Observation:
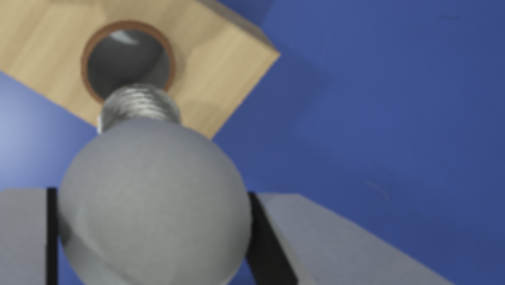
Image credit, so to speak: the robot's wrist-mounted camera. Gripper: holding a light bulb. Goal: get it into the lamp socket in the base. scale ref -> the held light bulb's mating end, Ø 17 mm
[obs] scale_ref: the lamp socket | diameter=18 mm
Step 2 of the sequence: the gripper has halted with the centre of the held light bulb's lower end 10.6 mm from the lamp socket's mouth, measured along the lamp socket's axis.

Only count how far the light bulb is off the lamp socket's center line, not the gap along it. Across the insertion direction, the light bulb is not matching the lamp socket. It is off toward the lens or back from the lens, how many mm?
Back from the lens, 7.3 mm.
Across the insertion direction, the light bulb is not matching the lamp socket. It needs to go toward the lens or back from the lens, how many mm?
Toward the lens, 7.3 mm.
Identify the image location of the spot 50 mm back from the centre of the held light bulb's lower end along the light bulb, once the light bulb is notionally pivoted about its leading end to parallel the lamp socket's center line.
[170, 268]
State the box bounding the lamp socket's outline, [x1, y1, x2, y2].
[86, 29, 170, 106]
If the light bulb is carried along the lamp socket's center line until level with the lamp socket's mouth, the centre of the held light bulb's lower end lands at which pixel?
[134, 99]
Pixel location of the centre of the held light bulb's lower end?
[139, 119]
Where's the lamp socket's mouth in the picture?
[128, 69]
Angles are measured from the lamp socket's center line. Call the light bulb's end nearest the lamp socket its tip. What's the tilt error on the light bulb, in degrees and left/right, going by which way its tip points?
2° right
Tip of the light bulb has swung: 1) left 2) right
2
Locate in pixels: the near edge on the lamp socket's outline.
[119, 30]
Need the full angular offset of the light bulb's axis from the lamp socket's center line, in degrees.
2°
